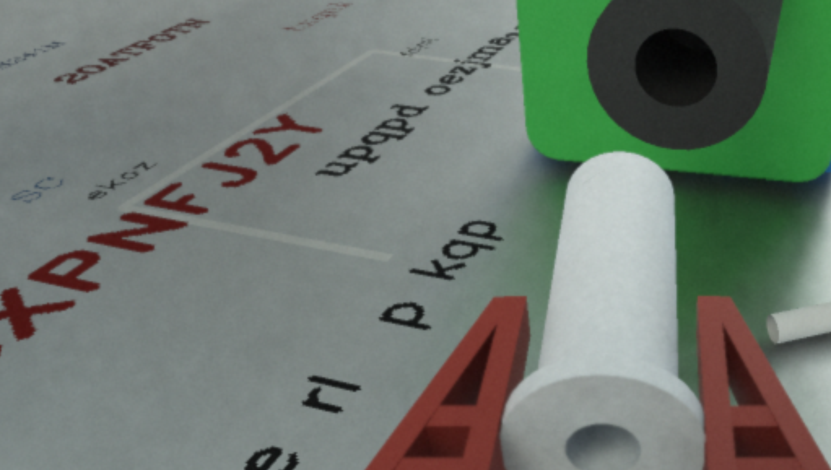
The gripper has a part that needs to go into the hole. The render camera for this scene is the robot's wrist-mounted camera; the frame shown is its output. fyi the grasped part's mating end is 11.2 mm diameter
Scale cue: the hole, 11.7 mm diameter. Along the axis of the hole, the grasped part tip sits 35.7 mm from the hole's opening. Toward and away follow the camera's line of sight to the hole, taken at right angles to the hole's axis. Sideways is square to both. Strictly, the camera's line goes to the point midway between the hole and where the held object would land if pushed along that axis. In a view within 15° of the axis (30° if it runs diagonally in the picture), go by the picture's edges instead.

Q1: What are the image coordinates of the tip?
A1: [620, 198]
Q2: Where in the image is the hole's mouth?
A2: [675, 68]
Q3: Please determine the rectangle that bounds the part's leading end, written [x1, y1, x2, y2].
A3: [566, 152, 673, 240]
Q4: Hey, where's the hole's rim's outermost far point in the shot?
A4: [660, 102]
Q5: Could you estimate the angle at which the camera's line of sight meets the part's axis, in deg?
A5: 34
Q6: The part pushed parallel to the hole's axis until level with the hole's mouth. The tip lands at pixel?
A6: [676, 69]
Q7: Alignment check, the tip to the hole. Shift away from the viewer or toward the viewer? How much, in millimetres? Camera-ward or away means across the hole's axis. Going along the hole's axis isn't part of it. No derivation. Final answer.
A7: 0.1 mm toward
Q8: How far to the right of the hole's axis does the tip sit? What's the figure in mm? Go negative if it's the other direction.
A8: 0.2
